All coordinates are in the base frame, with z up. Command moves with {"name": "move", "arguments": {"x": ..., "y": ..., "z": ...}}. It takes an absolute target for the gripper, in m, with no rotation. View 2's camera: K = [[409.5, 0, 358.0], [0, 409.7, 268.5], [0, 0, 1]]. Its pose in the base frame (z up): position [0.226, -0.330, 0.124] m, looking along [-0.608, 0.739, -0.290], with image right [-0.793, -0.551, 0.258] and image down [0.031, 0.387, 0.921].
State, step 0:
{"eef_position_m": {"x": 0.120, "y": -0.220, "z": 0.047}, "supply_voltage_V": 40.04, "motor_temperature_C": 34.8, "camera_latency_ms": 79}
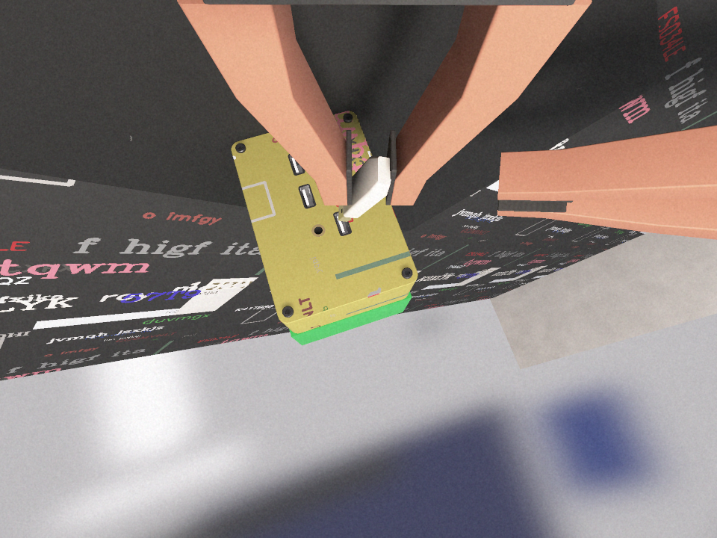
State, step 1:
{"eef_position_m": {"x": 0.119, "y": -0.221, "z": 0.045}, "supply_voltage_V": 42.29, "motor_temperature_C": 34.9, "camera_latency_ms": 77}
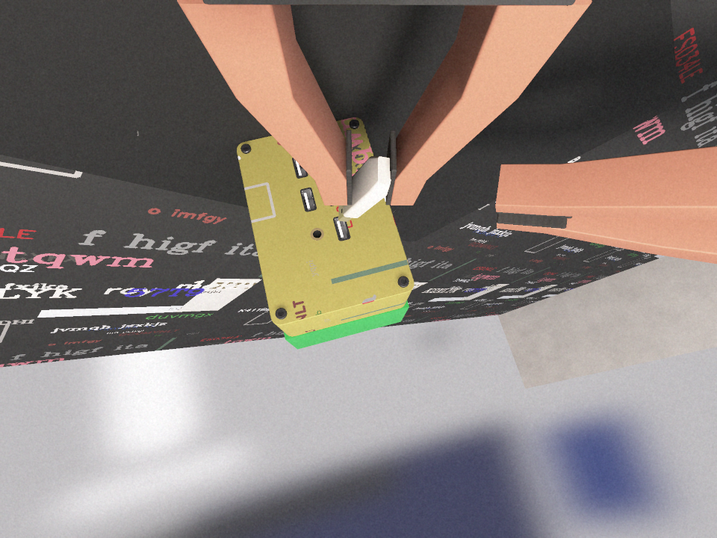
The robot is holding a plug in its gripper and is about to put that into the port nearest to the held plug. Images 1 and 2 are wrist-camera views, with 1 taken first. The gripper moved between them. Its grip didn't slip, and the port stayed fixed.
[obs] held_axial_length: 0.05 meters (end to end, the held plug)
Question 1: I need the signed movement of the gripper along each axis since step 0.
{"x": -0.001, "y": -0.001, "z": -0.002}
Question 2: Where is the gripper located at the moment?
{"x": 0.119, "y": -0.221, "z": 0.045}
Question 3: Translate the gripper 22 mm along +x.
{"name": "move", "arguments": {"x": 0.141, "y": -0.221, "z": 0.045}}
